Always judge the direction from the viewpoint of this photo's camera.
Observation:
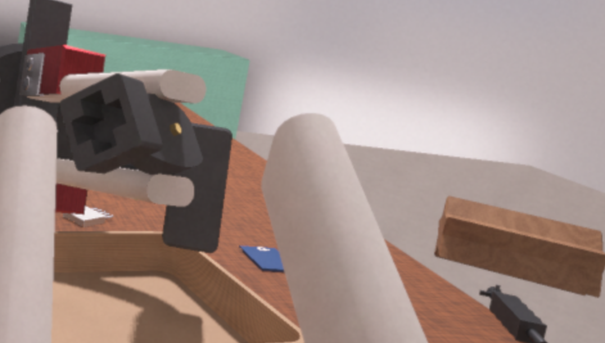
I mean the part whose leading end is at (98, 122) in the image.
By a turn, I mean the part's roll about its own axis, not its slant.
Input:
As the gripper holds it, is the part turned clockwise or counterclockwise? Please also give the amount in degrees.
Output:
counterclockwise, 27 degrees
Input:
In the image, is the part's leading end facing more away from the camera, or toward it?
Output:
toward
